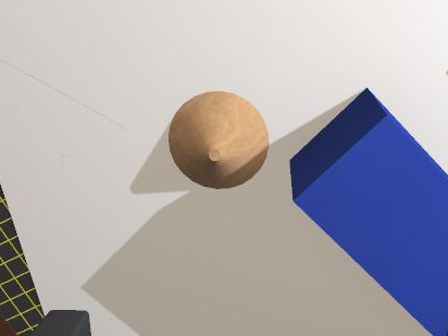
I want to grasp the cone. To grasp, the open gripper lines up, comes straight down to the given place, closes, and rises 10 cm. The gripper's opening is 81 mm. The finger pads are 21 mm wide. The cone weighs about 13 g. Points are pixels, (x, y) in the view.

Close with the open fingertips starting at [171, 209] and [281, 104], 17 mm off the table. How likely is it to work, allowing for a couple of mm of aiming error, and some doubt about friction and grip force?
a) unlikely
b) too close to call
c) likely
a
